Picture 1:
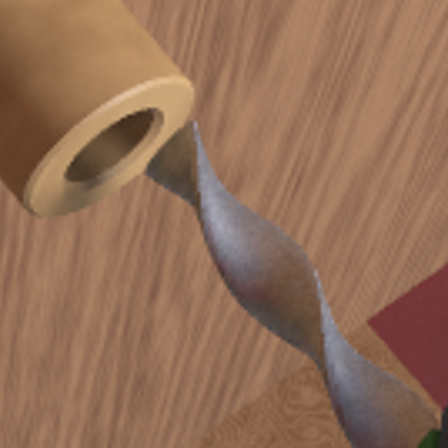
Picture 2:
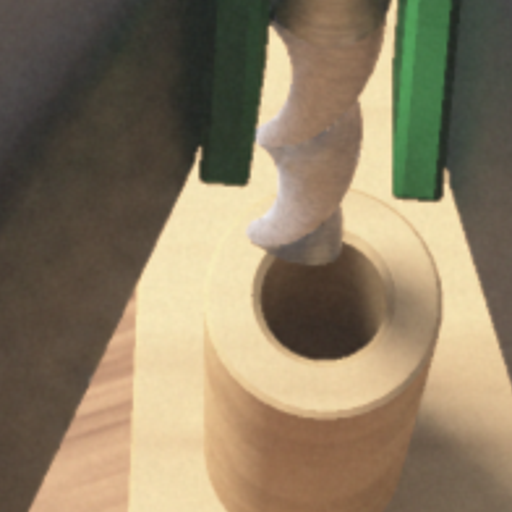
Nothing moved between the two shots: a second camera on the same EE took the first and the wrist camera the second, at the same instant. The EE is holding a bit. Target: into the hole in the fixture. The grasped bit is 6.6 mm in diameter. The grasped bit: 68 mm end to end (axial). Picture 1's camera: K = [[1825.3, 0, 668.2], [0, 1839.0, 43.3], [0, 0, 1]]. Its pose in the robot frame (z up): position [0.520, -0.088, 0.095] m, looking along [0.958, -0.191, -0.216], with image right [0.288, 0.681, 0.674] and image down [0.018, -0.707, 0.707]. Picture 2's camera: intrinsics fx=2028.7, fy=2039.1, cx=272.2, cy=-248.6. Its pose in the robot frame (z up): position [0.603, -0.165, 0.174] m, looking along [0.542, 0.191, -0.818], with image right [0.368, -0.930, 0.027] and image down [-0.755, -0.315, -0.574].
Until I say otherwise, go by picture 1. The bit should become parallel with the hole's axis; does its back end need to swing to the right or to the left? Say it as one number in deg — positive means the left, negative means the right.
-2
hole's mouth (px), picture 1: [114, 150]
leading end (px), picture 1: [169, 147]
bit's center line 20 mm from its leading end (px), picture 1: [315, 333]
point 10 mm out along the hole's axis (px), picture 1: [188, 239]
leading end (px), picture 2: [293, 240]
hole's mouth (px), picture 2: [323, 295]
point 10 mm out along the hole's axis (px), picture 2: [331, 240]
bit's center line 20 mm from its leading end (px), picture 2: [310, 124]
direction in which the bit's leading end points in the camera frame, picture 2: [-0.04, 0.55, 0.84]
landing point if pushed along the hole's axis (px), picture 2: [292, 255]
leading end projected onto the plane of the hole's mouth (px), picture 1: [149, 124]
